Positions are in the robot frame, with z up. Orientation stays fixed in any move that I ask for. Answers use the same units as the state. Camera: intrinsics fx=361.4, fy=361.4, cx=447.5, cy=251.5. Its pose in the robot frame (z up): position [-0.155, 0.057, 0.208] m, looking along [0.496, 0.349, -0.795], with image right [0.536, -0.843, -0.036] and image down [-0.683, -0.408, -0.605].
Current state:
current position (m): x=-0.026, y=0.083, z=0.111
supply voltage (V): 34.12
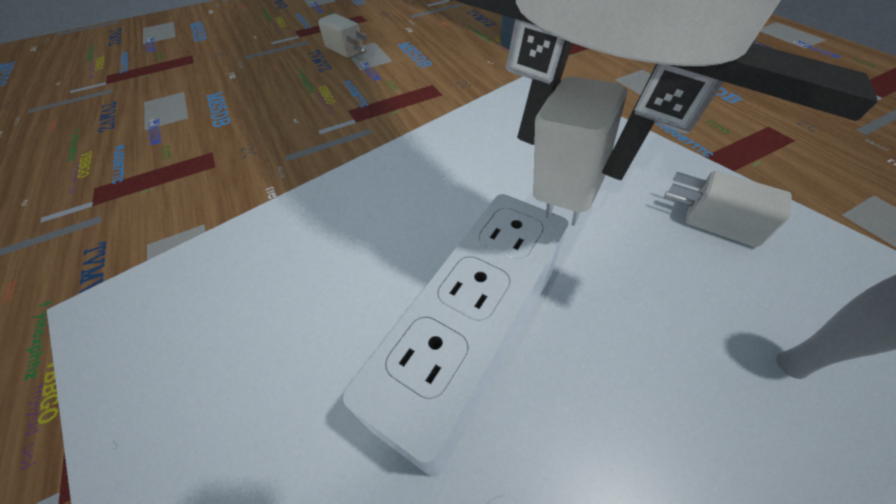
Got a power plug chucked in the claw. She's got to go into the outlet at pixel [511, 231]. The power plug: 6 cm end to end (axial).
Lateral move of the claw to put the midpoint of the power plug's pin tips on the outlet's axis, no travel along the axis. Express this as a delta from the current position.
x=-0.020, y=0.019, z=0.000

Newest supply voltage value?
34.12 V
